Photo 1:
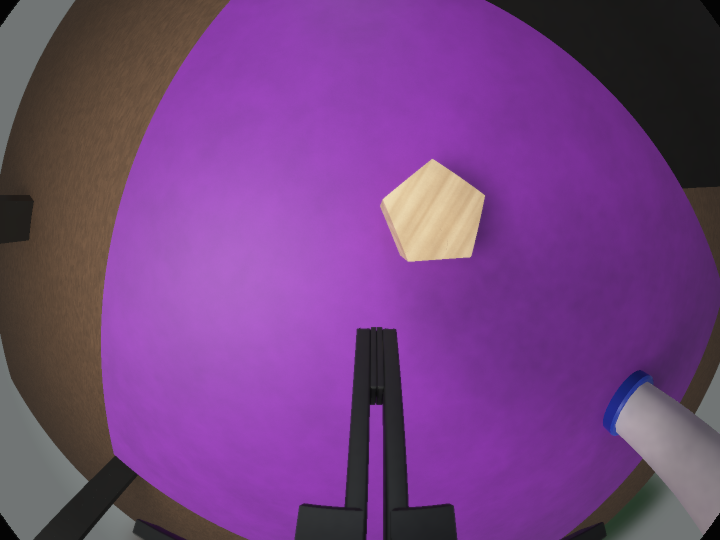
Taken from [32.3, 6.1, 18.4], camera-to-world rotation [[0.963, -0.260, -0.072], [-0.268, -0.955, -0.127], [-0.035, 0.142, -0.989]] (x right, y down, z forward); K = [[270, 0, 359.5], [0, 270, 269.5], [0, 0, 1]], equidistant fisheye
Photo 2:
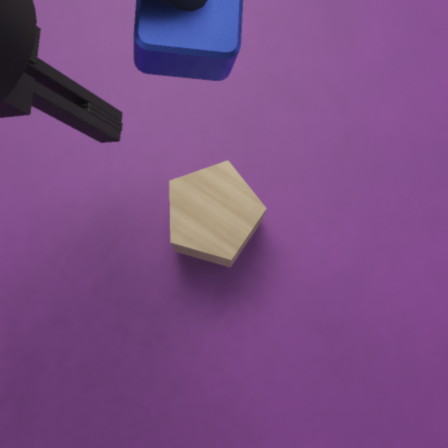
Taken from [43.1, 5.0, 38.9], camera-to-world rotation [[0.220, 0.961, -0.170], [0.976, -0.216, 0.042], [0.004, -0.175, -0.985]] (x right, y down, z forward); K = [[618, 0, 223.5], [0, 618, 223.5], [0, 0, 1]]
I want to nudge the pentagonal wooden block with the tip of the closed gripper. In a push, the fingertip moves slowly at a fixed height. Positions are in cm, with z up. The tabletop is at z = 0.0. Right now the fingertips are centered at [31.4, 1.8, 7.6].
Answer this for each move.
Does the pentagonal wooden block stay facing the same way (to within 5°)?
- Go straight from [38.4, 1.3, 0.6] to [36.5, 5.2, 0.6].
Yes.
